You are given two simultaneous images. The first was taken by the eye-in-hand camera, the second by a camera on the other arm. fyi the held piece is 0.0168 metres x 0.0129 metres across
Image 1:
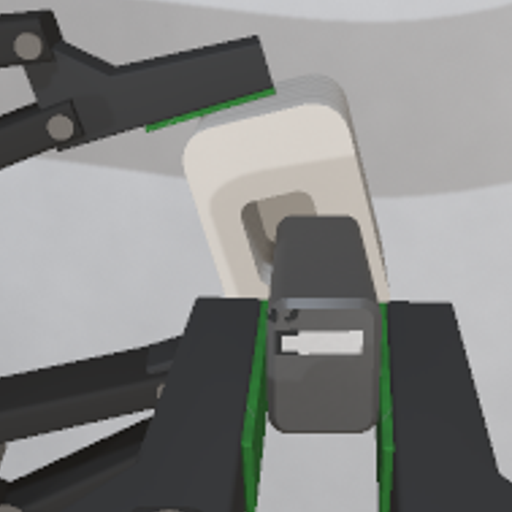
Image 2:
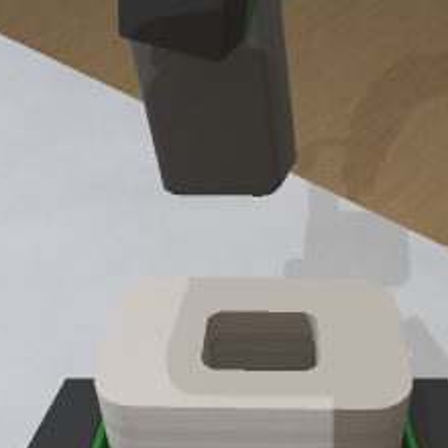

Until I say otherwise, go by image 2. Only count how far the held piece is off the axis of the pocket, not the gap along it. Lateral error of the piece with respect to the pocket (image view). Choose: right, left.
Left

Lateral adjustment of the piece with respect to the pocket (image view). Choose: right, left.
Right

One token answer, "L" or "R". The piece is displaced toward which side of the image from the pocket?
L

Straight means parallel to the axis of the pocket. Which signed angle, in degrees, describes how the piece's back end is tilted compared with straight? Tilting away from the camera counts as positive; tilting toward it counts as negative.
+4°

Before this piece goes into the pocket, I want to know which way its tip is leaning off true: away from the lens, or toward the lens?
Toward the lens

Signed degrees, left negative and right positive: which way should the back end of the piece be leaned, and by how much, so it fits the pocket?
+7°

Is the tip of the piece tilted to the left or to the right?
The tip is tilted to the right.

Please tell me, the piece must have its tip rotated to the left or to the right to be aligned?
To the left.

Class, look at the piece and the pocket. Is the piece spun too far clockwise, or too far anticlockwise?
clockwise

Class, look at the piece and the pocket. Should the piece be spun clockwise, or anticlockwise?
anticlockwise

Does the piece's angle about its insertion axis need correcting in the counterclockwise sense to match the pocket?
Yes.

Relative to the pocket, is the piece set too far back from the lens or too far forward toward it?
Too far back from the lens, 7.6 mm.

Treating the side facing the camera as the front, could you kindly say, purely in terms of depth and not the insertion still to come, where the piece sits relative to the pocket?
Behind it

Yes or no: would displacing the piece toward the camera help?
Yes
